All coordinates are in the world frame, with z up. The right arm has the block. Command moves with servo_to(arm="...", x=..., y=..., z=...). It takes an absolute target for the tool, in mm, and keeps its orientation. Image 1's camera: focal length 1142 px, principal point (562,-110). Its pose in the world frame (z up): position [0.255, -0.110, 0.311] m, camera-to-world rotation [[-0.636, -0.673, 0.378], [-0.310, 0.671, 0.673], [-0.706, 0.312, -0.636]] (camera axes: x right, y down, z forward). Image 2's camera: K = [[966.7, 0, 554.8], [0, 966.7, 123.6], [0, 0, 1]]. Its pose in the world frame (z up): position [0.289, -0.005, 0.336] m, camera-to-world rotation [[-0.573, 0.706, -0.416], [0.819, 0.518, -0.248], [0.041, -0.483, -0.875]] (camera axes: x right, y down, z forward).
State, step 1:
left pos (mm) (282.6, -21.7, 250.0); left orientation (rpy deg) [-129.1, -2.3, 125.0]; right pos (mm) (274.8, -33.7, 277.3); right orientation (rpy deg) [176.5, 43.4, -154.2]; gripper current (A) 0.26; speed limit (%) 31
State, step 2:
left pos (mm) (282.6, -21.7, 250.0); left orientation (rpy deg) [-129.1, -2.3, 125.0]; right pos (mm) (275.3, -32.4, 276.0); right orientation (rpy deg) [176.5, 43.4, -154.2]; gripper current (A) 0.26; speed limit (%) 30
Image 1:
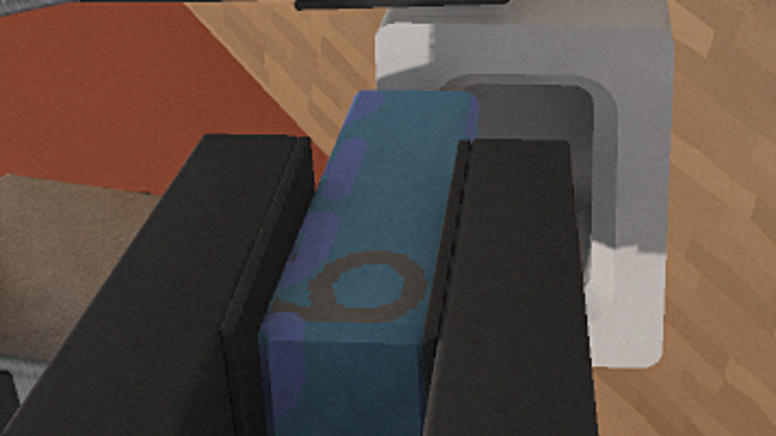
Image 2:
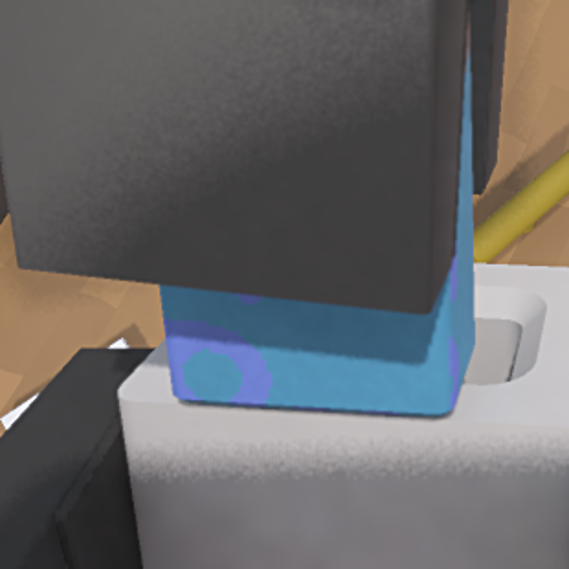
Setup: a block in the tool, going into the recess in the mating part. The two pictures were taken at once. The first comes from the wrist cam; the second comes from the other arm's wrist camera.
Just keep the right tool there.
servo_to(arm="right", x=275.3, y=-32.4, z=276.0)
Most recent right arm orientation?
[176.5, 43.4, -154.2]
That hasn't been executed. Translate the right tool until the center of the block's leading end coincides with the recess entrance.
servo_to(arm="right", x=269.1, y=-33.2, z=269.7)
